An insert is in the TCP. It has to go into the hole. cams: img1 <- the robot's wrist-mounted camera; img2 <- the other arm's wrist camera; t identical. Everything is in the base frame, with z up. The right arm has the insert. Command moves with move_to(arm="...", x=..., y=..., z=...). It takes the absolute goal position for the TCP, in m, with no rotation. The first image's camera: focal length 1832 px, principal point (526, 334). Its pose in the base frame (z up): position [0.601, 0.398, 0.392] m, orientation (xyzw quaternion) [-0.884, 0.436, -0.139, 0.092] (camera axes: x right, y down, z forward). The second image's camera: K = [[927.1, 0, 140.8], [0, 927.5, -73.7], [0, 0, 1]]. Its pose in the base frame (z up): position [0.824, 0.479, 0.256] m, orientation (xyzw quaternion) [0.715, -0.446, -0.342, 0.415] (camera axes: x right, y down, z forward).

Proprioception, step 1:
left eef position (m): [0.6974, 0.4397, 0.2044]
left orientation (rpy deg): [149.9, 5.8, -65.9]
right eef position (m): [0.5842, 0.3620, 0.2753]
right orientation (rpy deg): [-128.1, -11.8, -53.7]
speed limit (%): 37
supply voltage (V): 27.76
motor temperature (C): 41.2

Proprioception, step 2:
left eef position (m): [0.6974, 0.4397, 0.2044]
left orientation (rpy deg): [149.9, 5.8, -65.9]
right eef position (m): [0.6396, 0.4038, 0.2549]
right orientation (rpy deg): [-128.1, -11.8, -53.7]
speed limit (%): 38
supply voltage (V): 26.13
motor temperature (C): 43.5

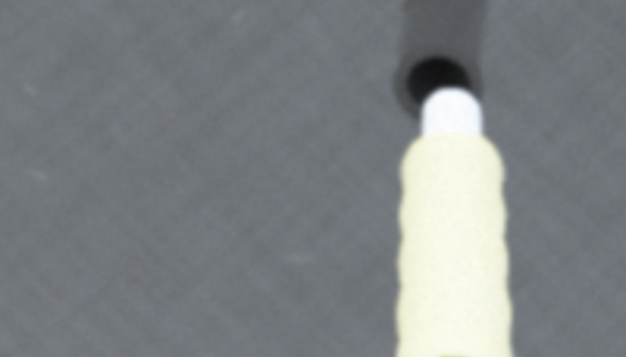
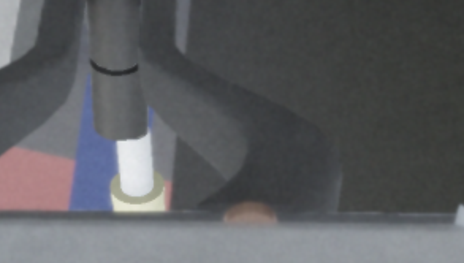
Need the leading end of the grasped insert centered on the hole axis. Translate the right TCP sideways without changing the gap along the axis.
move_to(arm="right", x=0.6396, y=0.4058, z=0.2561)
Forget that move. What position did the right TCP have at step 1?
[0.5842, 0.3620, 0.2753]
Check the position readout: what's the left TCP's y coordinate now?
0.4397 m
